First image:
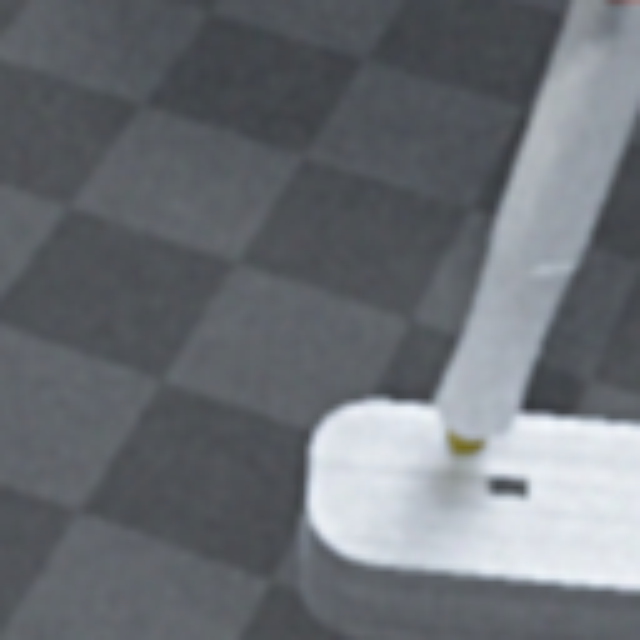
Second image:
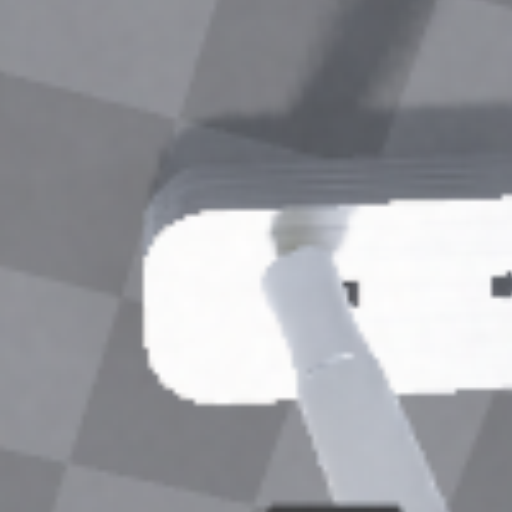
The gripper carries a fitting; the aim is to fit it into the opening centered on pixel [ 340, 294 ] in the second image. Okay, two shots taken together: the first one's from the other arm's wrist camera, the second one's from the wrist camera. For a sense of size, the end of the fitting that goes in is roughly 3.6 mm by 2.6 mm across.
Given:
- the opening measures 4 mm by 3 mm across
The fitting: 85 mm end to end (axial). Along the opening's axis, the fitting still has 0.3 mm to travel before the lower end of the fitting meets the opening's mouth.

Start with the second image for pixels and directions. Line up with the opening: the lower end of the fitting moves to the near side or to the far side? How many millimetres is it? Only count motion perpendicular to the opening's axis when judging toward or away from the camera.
Far side, 4.6 mm
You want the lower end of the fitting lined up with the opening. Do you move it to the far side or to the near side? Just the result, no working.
Far side
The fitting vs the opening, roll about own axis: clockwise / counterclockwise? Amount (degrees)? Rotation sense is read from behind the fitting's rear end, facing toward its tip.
Hard to tell from this view: somewhere between 11° counterclockwise and 50° counterclockwise. A closer look or another angle would help.
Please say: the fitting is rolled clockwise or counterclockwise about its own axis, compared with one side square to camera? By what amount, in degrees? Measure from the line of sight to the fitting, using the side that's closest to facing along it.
Unclear from this view: probably between 17° clockwise and 22° counterclockwise. I'd look again from closer, or from another side.
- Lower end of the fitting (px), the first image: (461, 448)
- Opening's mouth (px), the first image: (508, 485)
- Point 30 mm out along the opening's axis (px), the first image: (560, 260)
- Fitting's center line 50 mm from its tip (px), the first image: (610, 45)
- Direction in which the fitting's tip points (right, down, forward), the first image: [-0.20, 0.68, 0.70]
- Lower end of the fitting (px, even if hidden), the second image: (292, 261)
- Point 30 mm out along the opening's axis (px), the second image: (365, 456)
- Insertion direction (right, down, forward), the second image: [-0.11, -0.38, 0.92]
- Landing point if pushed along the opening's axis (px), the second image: (292, 259)
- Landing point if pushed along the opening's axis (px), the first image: (460, 450)
